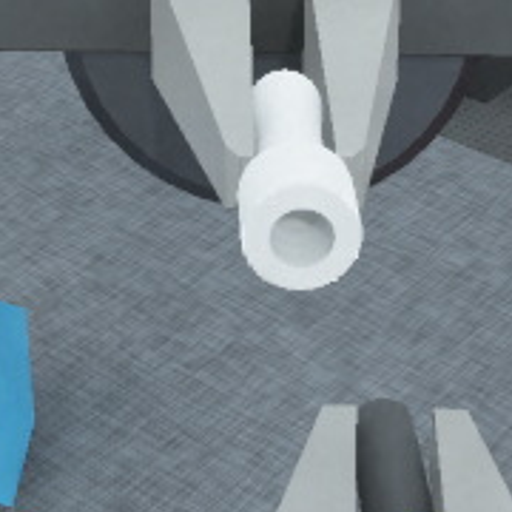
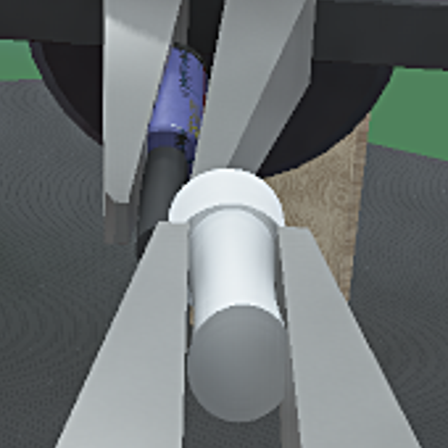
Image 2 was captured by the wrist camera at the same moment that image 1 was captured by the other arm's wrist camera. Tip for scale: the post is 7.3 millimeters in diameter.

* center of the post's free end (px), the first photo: [381, 427]
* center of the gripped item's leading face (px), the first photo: [302, 238]
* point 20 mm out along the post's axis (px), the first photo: [365, 346]
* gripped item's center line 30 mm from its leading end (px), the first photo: [287, 137]
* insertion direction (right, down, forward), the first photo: [0.07, 0.38, -0.92]
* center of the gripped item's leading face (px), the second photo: [225, 222]
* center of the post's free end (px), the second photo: [161, 249]
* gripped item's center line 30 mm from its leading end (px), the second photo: [237, 329]
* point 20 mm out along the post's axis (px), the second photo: [157, 322]
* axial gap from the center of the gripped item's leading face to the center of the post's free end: 19.6 mm
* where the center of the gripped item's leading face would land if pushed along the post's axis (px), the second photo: [223, 158]
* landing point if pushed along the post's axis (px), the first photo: [311, 308]

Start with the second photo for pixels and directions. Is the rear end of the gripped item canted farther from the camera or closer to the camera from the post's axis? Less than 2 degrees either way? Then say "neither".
closer

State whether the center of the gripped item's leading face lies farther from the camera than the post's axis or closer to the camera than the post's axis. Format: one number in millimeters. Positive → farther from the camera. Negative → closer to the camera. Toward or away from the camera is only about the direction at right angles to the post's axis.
-14.3

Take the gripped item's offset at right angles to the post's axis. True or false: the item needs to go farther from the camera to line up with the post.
True

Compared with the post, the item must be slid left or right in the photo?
Left

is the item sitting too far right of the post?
yes
